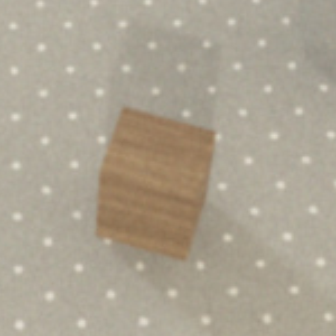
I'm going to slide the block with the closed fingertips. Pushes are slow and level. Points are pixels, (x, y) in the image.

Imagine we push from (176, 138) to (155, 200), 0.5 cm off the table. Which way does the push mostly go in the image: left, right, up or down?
down

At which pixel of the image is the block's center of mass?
(155, 184)

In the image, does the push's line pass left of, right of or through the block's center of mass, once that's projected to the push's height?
Through it

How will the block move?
It slides along with almost no turn.
